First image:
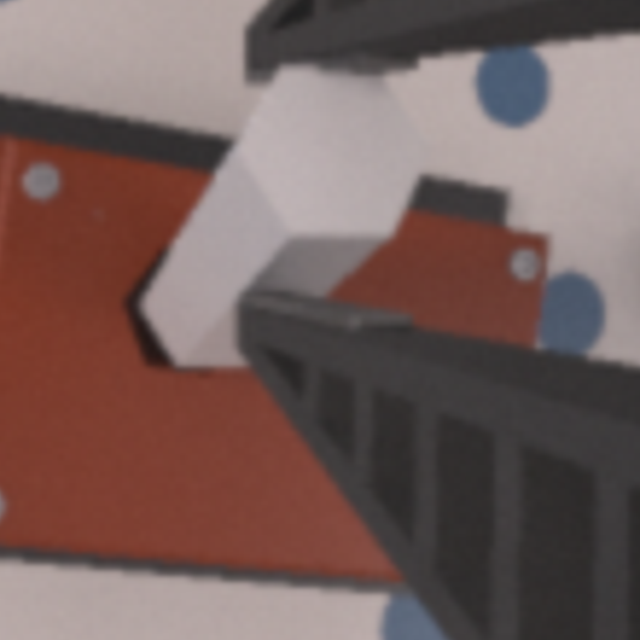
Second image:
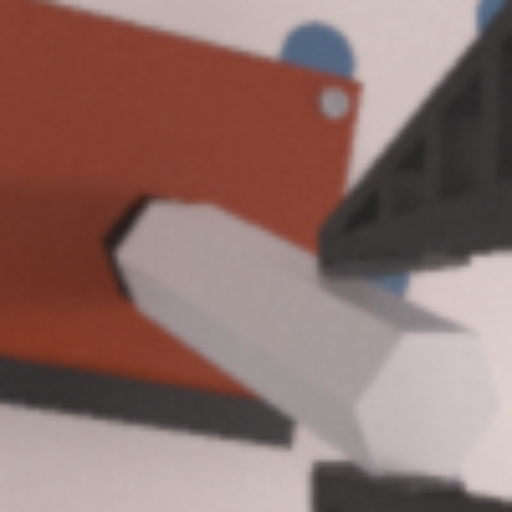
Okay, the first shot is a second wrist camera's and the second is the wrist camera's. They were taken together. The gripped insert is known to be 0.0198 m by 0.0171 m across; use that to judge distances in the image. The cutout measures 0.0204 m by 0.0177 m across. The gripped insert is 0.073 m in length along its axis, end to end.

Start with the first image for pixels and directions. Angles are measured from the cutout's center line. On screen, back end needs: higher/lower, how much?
Lower, 13.8°

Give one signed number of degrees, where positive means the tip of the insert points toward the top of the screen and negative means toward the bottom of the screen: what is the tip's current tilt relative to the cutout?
-13.8

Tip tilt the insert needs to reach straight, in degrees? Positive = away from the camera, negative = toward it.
-13.4°

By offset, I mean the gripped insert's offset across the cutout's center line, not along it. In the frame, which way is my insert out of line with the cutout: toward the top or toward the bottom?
top

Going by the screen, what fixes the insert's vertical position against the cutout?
Bring it lower

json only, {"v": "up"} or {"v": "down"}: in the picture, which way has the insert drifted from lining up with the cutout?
{"v": "up"}

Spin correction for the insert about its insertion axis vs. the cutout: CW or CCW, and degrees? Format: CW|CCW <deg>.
CW 8.0

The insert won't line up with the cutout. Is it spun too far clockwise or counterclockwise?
It's spun 8.0° too far counterclockwise.
